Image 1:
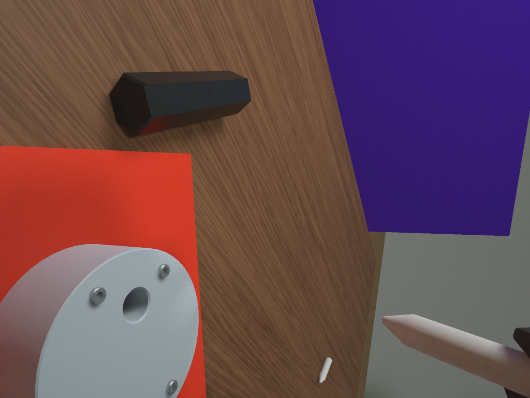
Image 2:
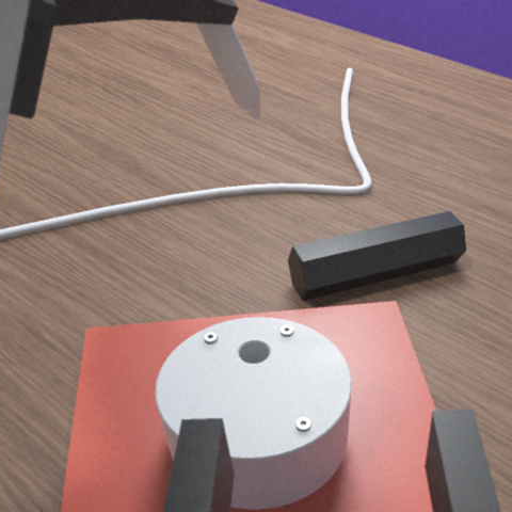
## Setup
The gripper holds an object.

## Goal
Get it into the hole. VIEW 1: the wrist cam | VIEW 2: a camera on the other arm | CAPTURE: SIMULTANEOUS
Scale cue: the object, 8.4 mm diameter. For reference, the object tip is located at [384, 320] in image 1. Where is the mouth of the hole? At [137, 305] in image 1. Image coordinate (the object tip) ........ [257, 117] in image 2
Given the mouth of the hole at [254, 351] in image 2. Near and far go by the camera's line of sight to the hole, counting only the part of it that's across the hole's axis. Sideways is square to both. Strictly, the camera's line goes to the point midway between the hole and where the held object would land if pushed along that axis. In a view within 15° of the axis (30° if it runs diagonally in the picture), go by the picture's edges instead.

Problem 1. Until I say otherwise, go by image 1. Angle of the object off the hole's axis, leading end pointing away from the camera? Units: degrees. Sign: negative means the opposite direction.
17
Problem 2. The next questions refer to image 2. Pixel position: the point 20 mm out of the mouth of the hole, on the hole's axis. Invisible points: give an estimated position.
[250, 312]
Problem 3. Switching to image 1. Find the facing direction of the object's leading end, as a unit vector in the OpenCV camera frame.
[-0.66, -0.09, 0.74]
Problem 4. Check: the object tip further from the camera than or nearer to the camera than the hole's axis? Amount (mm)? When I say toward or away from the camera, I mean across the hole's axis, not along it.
Further, 4.8 mm
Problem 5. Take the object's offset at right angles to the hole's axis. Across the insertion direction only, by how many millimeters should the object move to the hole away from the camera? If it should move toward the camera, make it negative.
-4.8 mm
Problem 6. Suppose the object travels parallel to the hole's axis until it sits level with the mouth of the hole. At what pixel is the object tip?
[151, 286]
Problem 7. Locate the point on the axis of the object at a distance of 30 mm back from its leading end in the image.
[512, 369]
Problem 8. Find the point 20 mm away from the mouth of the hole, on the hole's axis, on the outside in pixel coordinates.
[177, 312]
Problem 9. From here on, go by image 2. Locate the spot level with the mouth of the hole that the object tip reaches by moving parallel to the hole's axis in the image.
[272, 341]
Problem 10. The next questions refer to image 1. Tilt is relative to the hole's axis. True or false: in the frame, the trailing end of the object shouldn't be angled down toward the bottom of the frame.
True
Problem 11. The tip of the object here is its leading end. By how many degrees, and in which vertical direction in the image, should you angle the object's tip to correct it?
12° down
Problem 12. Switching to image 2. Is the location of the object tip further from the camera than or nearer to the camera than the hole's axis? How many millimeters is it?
Further, 5.3 mm
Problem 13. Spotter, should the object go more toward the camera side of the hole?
Yes
